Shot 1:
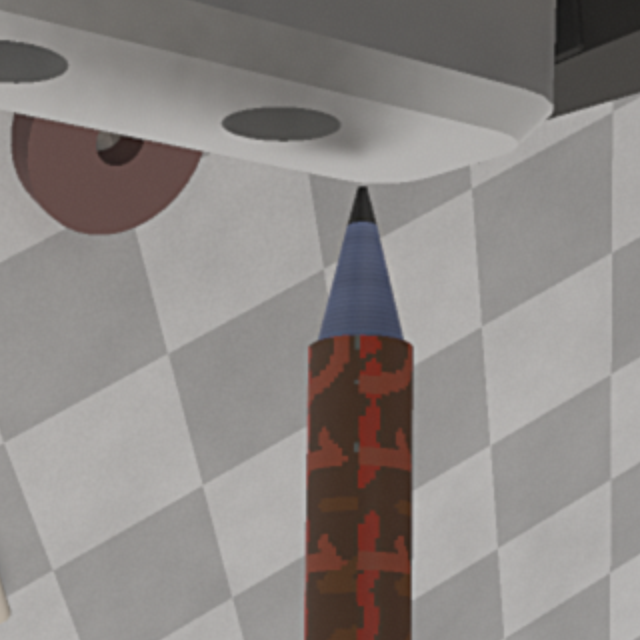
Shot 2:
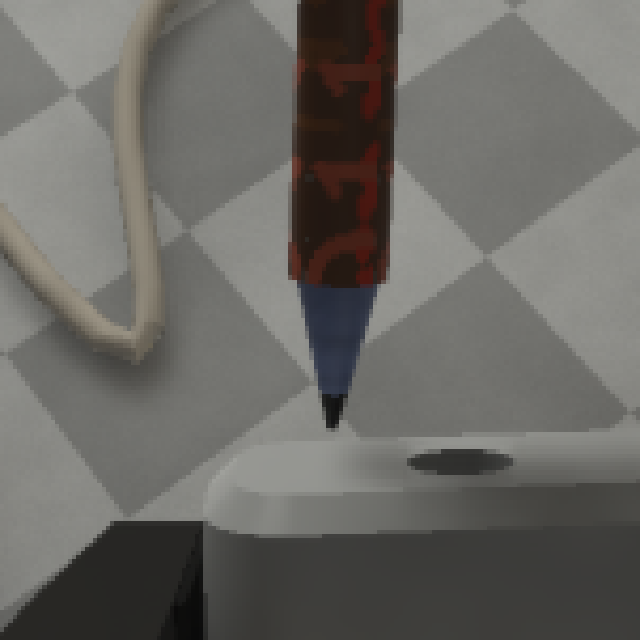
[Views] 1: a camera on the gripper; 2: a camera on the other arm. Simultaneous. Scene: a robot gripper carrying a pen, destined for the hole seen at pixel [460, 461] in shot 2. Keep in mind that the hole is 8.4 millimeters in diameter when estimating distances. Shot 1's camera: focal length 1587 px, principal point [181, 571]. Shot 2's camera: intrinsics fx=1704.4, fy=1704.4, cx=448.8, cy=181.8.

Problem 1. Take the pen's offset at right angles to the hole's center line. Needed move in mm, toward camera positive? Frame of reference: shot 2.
2 mm

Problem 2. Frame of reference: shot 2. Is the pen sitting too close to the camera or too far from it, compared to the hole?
Too far

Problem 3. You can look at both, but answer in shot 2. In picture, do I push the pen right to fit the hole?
Yes

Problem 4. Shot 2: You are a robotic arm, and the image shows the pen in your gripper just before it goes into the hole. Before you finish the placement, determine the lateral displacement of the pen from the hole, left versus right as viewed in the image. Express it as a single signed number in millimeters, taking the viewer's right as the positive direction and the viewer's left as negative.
-10 mm

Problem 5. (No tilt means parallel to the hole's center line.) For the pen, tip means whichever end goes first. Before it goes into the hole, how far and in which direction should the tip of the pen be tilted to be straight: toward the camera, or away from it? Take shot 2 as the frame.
5.2° toward the camera

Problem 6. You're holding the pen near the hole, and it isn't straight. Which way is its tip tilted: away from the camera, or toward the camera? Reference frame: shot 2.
away

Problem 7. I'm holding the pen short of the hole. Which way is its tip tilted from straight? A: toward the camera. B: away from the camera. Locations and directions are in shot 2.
B

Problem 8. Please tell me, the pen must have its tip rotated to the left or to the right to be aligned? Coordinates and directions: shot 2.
To the right.

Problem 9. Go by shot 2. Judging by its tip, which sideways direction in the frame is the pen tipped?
Left
